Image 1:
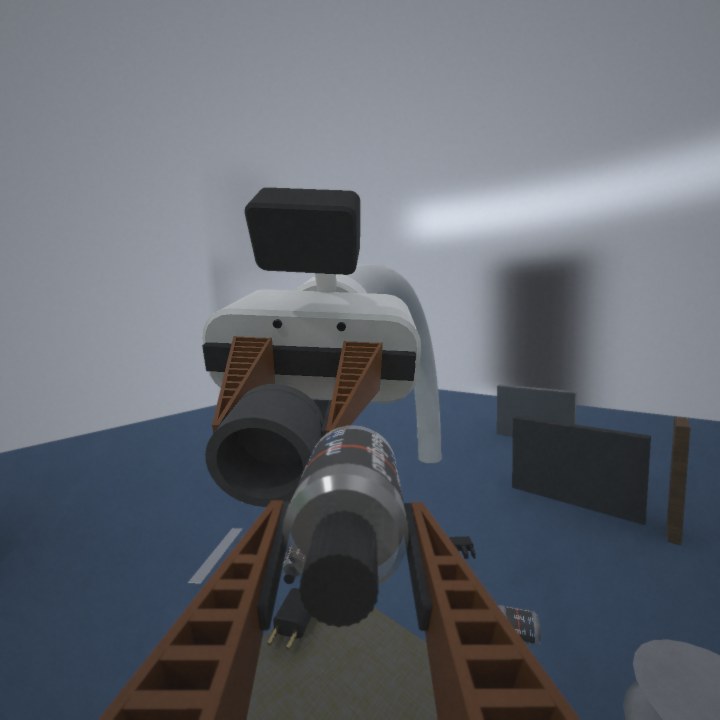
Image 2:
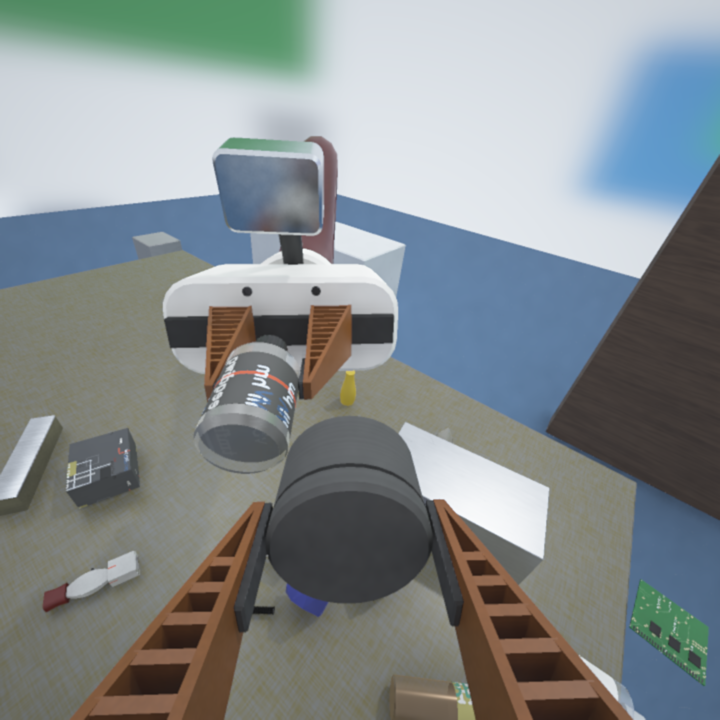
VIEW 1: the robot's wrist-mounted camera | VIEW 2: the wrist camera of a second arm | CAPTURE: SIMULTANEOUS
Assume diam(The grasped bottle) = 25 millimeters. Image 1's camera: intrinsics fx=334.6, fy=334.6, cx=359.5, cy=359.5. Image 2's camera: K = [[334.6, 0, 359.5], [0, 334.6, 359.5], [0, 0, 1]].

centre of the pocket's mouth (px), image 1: x=259, y=465
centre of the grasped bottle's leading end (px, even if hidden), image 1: x=353, y=464
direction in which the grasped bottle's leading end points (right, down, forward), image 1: [0.03, -0.11, 0.99]
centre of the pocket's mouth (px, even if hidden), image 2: x=349, y=470
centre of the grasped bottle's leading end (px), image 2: x=239, y=450
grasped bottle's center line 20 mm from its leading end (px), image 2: x=255, y=398
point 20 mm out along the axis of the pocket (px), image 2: x=349, y=428
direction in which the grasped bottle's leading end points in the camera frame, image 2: [0.03, 0.61, -0.79]
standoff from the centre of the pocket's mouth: 0.0029 m
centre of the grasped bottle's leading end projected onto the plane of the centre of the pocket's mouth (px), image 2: x=236, y=458
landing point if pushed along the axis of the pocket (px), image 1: x=353, y=458
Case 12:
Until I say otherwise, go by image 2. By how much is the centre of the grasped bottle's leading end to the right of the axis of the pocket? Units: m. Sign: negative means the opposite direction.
-0.0296
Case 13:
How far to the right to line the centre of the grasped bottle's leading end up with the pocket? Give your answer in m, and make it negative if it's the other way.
0.0296
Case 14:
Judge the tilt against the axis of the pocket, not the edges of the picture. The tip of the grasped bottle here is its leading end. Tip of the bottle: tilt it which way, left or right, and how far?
4° to the left
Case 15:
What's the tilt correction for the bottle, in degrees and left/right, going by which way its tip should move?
4° left
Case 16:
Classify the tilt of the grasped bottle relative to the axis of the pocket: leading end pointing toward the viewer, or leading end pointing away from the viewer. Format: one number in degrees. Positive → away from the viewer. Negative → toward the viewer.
15
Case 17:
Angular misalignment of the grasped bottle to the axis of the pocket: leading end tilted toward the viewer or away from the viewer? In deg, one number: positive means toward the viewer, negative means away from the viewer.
-15
